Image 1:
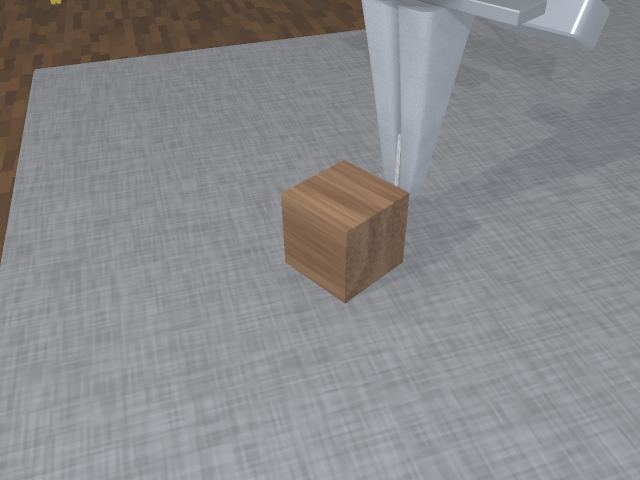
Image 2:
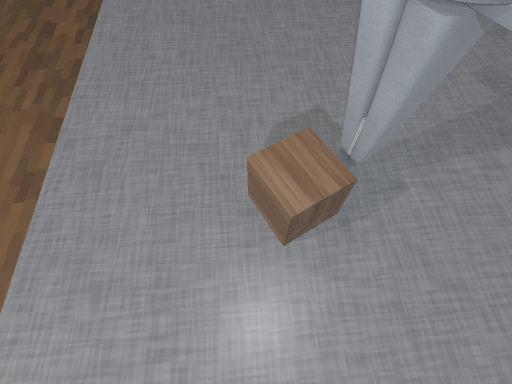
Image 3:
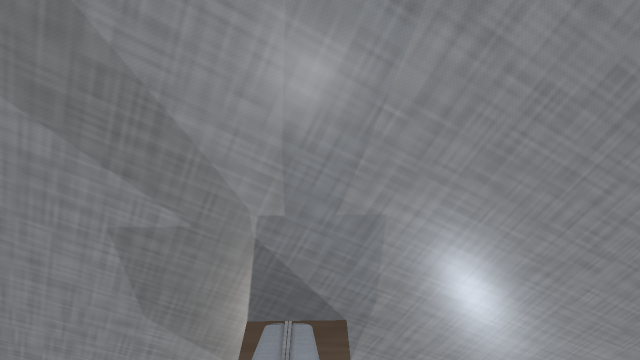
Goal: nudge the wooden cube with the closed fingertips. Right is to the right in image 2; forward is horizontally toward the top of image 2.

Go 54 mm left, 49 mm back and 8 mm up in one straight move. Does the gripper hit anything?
Yes
